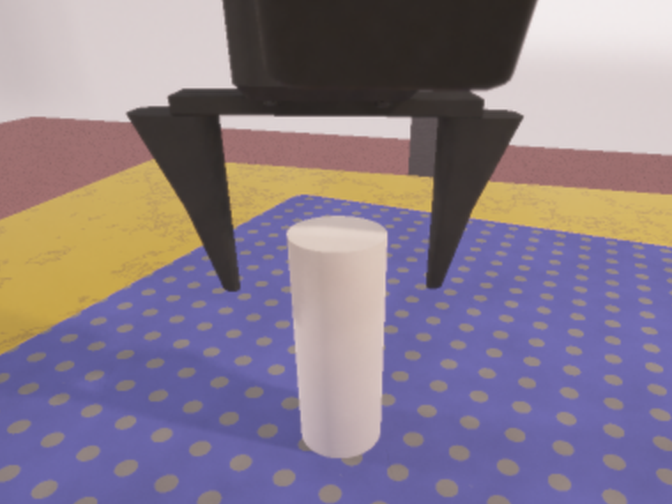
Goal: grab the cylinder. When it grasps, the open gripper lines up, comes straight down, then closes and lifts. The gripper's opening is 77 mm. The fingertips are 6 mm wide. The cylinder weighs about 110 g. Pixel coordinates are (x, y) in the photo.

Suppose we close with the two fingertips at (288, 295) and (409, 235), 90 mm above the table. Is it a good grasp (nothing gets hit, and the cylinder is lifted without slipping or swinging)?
Yes
